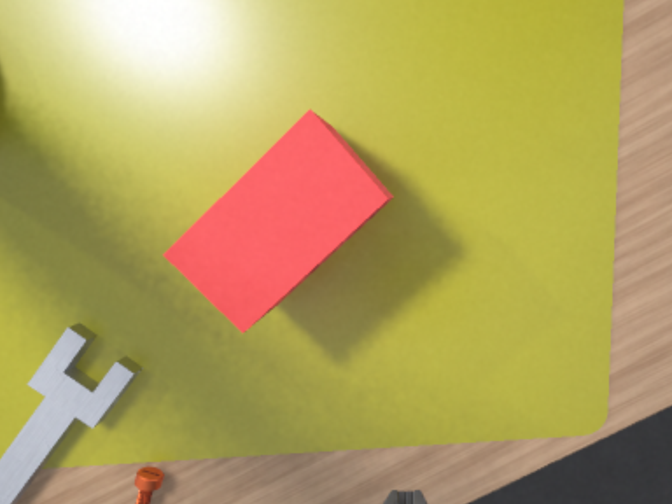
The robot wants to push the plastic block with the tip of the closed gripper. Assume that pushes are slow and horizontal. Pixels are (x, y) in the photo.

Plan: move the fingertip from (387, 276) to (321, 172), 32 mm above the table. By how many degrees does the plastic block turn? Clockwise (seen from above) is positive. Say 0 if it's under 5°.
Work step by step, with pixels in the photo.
In the photo, it goes mostly up.
The center of mass is at (290, 223).
The push's line passes right of the center of mass.
Pushing up, right of the center of mass, turns it counterclockwise.
Answer: -45
